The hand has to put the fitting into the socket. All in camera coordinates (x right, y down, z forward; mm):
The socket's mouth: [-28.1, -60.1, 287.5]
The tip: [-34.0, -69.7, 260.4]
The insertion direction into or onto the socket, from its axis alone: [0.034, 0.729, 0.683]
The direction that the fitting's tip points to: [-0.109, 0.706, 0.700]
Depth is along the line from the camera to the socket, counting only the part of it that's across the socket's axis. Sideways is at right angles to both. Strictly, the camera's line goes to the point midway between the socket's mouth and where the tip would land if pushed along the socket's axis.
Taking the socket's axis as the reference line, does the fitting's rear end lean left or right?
Right
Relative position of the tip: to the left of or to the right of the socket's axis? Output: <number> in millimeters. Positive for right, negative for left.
-6.9
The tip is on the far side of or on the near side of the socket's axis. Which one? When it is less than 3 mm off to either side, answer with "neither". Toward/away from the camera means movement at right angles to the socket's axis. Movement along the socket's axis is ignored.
Near side
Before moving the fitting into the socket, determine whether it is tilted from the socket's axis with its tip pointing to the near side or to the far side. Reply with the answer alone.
Far side
